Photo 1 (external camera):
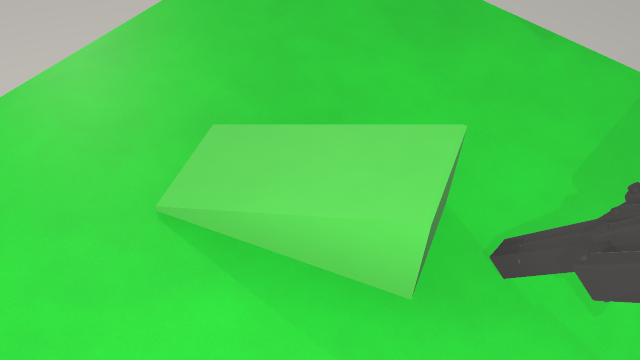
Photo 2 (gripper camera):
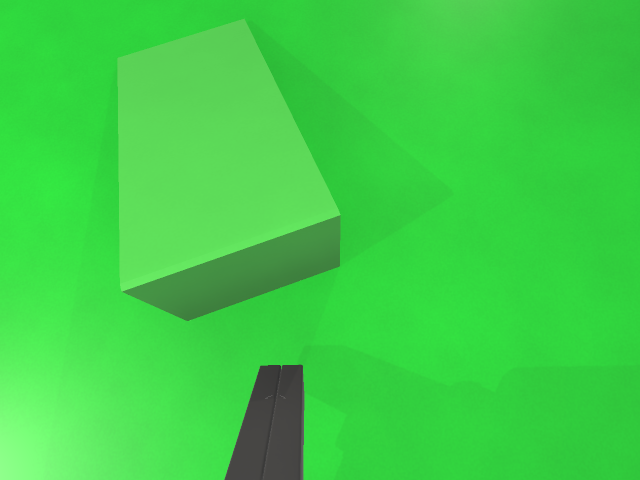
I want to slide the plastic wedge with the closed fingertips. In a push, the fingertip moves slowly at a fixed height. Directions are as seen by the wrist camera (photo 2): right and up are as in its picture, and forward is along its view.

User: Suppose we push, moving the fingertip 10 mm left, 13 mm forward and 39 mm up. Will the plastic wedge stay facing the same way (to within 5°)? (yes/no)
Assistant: yes

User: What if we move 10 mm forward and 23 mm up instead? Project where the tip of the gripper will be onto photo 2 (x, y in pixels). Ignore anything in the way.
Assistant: [285, 299]

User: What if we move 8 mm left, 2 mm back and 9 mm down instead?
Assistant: [254, 414]

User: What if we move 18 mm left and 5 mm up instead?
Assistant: [223, 362]

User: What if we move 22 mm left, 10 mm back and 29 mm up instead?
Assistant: [196, 284]

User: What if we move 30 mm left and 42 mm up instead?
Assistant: [182, 238]
